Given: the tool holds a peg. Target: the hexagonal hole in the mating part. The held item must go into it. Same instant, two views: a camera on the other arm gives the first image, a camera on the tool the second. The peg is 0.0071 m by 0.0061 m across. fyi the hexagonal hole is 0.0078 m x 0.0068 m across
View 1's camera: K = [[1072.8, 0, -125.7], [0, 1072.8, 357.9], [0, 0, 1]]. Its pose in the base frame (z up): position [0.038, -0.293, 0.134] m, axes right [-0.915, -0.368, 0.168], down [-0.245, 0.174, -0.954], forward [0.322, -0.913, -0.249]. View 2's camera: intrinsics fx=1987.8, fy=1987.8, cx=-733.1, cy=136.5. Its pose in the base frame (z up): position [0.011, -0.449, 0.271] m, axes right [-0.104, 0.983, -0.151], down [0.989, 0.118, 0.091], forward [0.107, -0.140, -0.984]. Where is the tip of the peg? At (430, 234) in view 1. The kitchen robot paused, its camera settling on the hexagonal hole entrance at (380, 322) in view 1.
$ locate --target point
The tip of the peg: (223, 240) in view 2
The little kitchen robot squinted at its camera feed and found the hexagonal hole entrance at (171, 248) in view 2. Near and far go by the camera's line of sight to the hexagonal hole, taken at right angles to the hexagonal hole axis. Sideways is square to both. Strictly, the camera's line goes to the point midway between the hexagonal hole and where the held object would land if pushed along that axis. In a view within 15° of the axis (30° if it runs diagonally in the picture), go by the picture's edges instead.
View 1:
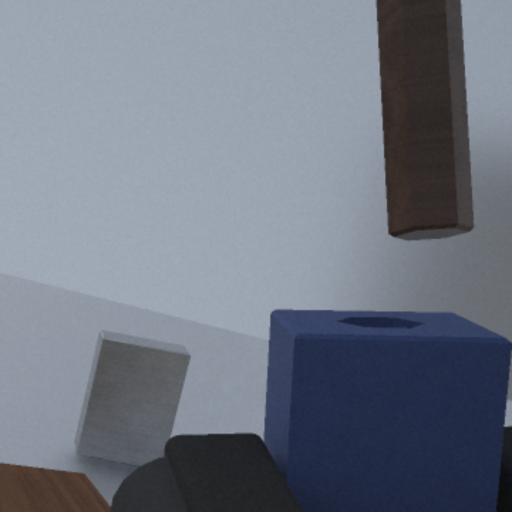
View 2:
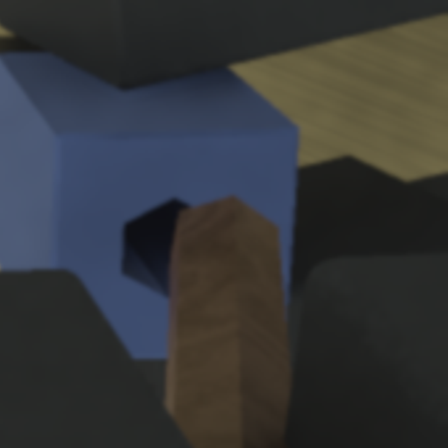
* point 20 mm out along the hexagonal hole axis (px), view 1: (396, 105)
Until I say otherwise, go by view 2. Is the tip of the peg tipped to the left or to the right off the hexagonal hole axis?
right
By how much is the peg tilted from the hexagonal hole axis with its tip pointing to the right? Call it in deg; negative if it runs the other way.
+14
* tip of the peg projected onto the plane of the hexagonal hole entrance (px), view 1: (423, 324)
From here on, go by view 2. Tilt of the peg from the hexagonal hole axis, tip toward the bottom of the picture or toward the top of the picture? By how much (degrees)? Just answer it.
5° up
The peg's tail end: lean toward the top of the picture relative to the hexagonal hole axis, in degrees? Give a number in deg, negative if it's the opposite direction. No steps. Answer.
-5
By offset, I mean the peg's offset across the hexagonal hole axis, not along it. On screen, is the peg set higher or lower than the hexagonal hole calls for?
higher
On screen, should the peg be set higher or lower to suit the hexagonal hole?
lower
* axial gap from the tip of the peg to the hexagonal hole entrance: 8 mm
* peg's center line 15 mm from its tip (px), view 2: (225, 332)
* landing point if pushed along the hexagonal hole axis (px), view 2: (190, 202)
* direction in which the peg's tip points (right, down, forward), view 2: [0.40, -0.34, 0.85]
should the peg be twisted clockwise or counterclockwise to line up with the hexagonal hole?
counterclockwise
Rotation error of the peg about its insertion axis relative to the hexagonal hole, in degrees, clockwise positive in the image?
+6
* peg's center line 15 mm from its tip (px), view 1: (422, 74)
